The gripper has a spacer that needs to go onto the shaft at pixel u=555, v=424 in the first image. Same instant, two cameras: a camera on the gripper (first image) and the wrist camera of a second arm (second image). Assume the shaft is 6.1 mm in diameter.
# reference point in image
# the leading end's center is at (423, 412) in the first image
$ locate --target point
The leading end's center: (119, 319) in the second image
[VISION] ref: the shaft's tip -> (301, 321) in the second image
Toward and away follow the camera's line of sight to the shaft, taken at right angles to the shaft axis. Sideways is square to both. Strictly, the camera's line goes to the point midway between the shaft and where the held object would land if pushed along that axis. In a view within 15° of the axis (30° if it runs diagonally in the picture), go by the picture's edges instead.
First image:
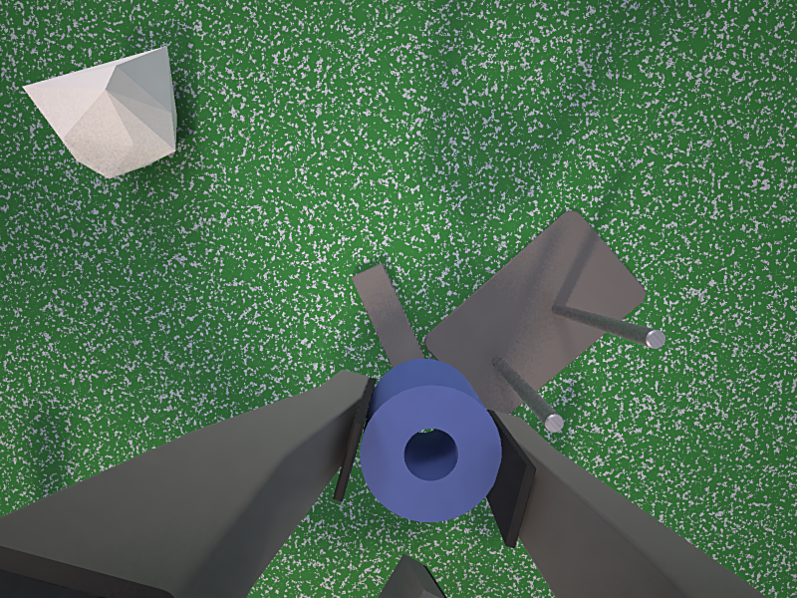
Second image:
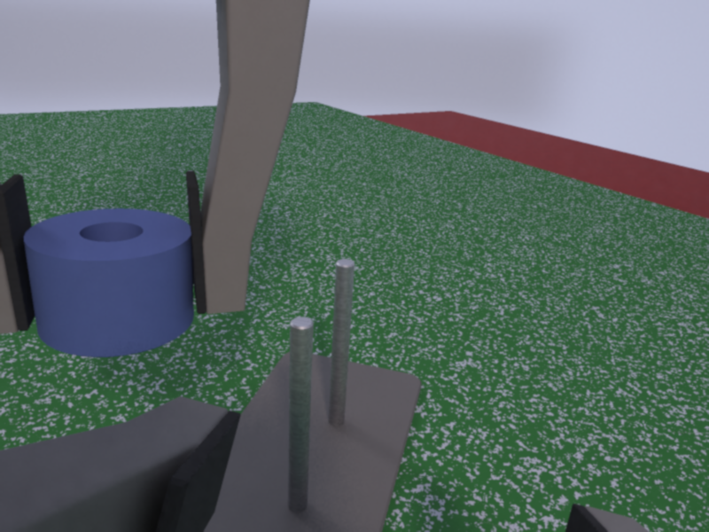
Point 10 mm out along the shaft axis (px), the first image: (571, 441)
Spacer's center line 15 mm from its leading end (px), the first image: (428, 439)
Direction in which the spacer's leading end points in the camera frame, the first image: [-0.02, -0.06, 1.00]
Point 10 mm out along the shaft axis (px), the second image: (302, 287)
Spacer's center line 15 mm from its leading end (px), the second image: (114, 258)
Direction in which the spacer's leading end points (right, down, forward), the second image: [-0.09, 0.92, 0.38]
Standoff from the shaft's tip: 0.008 m
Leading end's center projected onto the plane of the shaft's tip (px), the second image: (123, 349)
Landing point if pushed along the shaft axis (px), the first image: (422, 400)

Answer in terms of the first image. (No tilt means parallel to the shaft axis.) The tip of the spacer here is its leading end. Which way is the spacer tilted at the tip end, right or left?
Left

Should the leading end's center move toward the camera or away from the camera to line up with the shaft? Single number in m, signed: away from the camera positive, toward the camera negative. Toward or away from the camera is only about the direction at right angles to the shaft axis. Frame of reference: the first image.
0.027

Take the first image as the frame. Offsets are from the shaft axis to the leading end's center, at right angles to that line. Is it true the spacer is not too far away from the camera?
Yes

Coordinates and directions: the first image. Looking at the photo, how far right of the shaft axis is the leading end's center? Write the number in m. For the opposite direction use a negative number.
-0.034

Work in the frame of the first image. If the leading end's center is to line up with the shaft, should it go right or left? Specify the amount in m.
0.034 m right
